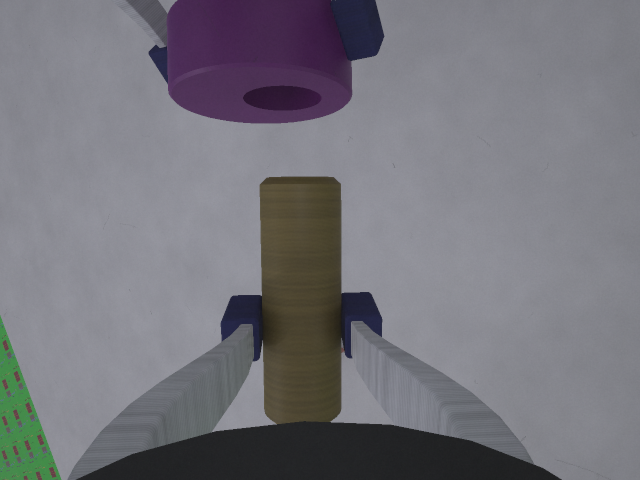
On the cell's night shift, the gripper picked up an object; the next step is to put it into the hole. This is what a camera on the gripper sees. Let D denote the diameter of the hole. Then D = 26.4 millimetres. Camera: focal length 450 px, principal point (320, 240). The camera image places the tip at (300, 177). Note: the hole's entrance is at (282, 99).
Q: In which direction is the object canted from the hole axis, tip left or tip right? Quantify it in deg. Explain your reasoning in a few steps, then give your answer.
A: Tip at (300, 177)
50 mm back along its center line: (302, 345)
If it were straight, that would be at (304, 351)
The difference has a component of 1.4 px left
At about 3.4 px/mm, that's 1.4 / 3.4 = 0.4 mm
Its back end leans asin(0.4 / 50) = 0° that way
Answer: 0 degrees

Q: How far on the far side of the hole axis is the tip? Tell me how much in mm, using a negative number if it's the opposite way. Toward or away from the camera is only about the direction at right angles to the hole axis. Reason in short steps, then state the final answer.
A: Tip at (300, 177), hole at (282, 99)
Gap along the axis ≈ 29.8 mm
Pushed straight in, it lands at (298, 74)
Its miss has a component of 24.7 px to the near side
Scale that way ≈ 1.1 px/mm
Offset = 24.7 / 1.1 = 22.5 mm
Answer: -22.5

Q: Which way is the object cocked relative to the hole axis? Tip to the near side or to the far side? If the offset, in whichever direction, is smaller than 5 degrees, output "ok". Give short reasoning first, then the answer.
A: Tip at (300, 177)
50 mm back along its center line: (302, 345)
If it were straight, that would be at (304, 351)
The difference has a component of 4.6 px to the far side
At about 0.8 px/mm, that's 4.6 / 0.8 = 5.7 mm
Its back end leans asin(5.7 / 50) = 7° that way, so its tip points to the near side
Answer: Near side

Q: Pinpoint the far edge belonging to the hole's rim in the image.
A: (283, 110)

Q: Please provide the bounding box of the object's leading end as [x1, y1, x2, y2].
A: [266, 176, 334, 178]

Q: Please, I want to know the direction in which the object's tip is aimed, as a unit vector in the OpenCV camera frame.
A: [-0.01, -0.99, -0.11]

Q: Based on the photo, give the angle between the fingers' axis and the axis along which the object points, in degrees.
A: 82

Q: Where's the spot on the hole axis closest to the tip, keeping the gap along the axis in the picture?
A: (284, 187)
